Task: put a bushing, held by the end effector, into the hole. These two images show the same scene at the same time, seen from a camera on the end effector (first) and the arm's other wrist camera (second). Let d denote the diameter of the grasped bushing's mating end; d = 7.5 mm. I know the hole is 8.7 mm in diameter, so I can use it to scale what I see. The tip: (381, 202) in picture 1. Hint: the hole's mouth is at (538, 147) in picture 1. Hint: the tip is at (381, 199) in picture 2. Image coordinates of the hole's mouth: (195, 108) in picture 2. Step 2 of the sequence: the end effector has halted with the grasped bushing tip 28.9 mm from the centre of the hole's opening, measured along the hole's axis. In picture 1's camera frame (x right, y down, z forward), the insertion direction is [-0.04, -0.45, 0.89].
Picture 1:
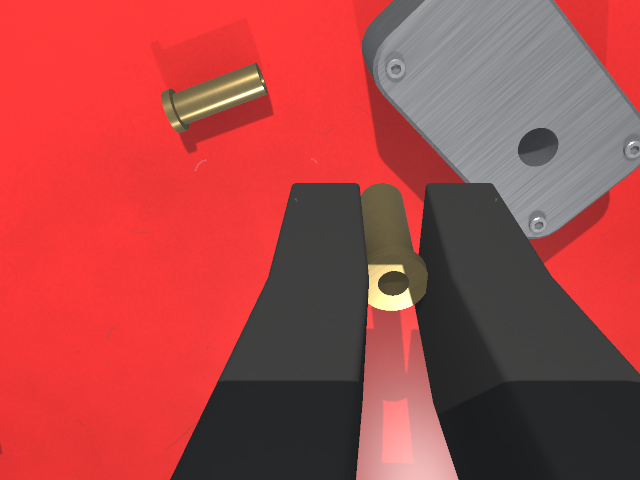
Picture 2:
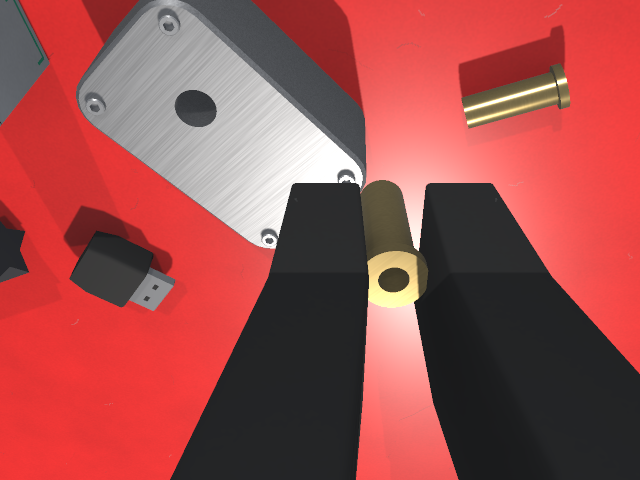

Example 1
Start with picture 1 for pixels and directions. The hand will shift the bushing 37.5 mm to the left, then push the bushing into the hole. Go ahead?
No. That move goes the wrong way. Swing the bushing's rear end 2° to the right and 7° toward the top of the picture, pivoting on its tip. Shift the bushing 37.5 mm to the right. Then slide it straight in.
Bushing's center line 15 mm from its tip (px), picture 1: (388, 251)
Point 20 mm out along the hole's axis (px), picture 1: (574, 182)
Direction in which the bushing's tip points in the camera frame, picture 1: [0.00, -0.56, 0.83]
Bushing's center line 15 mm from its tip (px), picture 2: (388, 248)
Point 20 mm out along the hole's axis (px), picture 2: (175, 163)
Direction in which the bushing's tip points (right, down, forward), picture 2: [0.00, -0.56, 0.83]
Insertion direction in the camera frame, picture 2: [0.04, -0.66, 0.75]
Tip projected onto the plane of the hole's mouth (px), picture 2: (376, 114)
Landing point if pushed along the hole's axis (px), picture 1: (364, 147)
